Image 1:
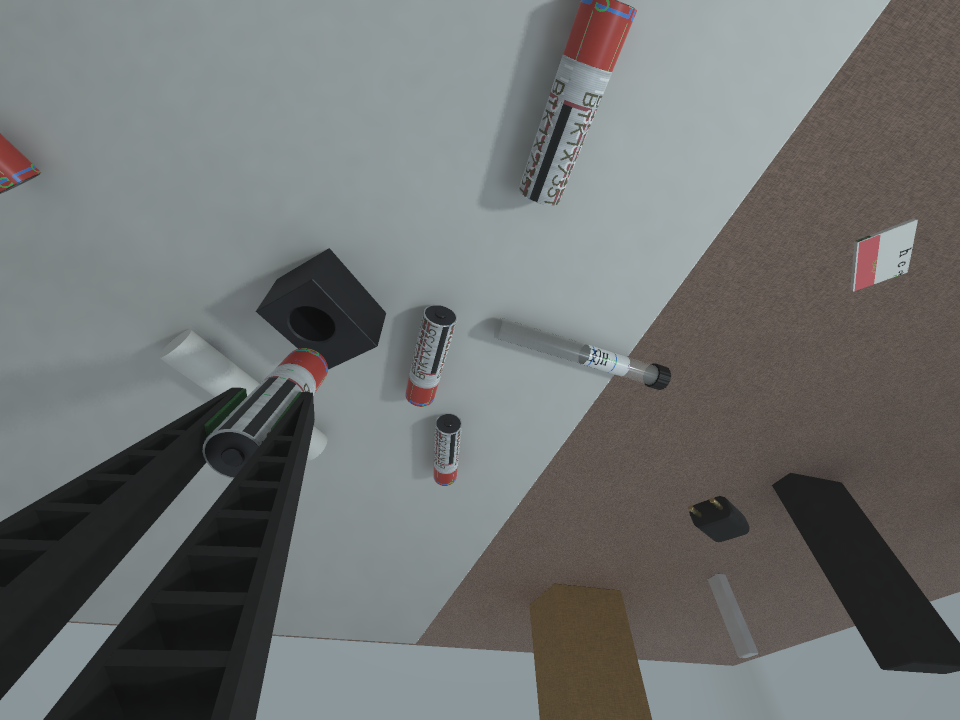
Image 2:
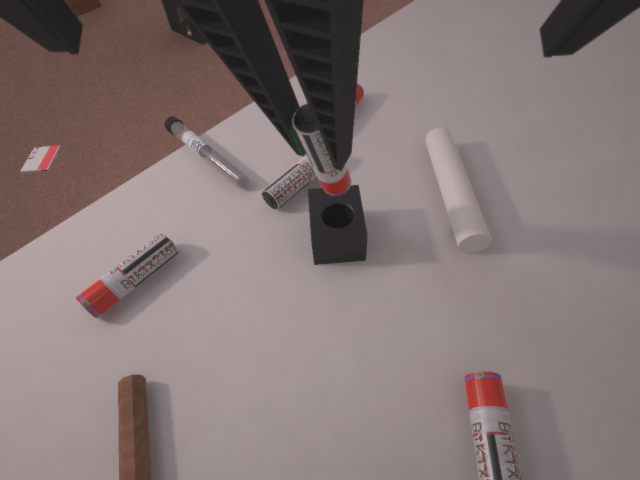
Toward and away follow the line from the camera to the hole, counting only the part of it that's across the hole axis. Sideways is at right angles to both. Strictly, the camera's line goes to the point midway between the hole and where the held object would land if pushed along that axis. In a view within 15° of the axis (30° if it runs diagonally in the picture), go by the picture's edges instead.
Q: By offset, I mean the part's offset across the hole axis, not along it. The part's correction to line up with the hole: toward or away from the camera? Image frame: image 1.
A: Toward
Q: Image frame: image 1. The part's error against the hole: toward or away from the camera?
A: Away
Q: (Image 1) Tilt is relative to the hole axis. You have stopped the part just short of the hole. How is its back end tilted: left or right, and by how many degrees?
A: Left, 8°
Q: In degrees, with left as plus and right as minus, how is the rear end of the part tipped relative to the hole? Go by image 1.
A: +8°
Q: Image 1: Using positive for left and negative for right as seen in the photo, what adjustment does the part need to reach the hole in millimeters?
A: +5.5 mm
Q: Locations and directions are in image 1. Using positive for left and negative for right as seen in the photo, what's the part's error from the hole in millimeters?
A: -5.5 mm
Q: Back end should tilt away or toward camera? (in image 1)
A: away
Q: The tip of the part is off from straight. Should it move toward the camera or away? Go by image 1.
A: toward
